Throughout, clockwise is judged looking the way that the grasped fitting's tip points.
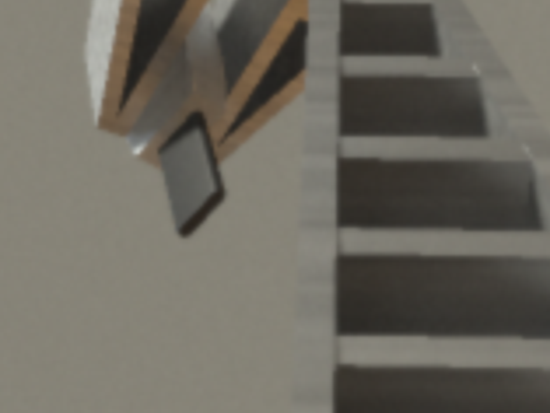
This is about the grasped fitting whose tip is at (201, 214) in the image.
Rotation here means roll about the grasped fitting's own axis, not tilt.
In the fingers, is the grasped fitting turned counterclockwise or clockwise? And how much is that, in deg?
Counterclockwise, 13°
